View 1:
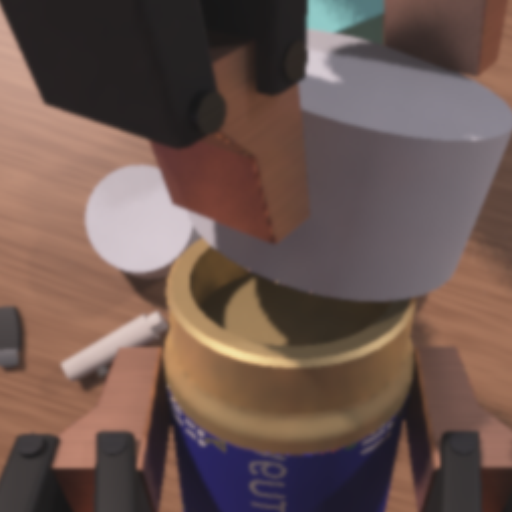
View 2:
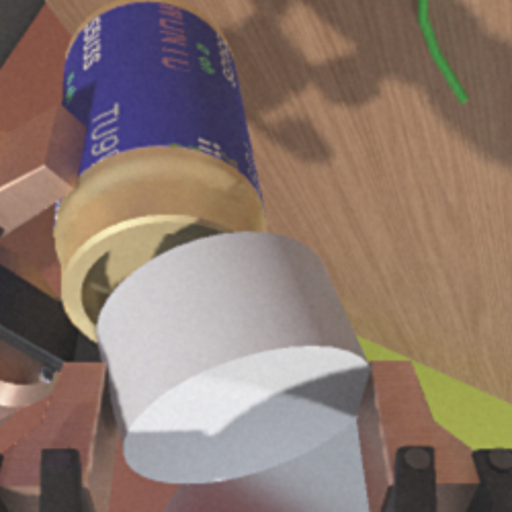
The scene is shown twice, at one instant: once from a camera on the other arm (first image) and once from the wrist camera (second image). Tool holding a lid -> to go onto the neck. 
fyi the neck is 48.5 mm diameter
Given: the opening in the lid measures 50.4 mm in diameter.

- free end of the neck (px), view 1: [292, 278]
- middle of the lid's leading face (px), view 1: [323, 223]
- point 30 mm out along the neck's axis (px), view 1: [297, 132]
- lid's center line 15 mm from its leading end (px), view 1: [342, 151]
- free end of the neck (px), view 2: [167, 297]
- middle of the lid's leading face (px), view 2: [215, 315]
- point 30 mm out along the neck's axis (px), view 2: [175, 403]
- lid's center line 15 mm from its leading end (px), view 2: [233, 369]
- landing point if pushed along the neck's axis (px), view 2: [212, 292]
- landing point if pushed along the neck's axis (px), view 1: [321, 253]
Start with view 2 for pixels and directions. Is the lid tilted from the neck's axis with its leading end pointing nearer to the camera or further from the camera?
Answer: nearer
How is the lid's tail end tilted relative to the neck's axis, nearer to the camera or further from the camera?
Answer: further
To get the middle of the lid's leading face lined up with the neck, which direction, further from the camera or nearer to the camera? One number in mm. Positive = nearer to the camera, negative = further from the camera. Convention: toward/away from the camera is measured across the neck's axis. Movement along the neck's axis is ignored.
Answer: -0.4
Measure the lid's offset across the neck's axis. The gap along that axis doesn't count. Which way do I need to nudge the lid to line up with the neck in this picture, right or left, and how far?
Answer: Left, 10.6 mm
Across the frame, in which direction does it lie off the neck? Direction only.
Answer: right
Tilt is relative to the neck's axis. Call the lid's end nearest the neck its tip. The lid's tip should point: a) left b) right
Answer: b
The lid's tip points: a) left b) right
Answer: a
